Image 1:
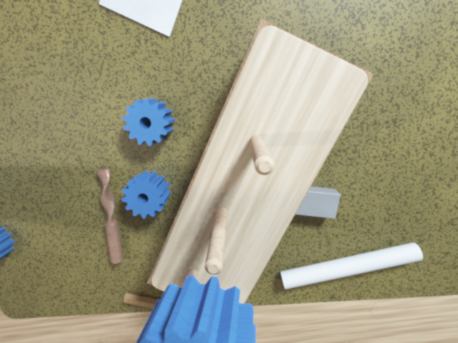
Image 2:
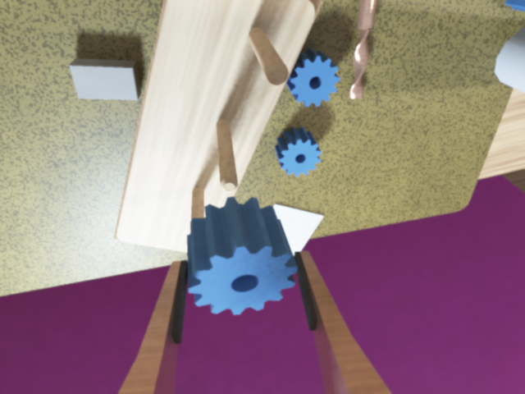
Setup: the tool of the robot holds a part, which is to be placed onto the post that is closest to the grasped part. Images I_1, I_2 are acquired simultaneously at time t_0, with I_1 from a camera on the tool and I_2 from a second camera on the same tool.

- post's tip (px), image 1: (213, 269)
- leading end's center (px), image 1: (204, 319)
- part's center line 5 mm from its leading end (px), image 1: (202, 330)
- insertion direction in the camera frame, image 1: [0.04, -0.26, 0.96]
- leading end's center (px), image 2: (235, 232)
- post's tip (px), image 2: (229, 187)
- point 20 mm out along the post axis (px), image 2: (232, 215)
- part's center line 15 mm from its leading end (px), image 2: (241, 262)
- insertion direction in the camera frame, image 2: [-0.14, -0.62, 0.78]
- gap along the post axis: 30.1 mm
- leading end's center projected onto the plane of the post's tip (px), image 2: (230, 187)
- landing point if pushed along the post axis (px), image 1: (212, 269)
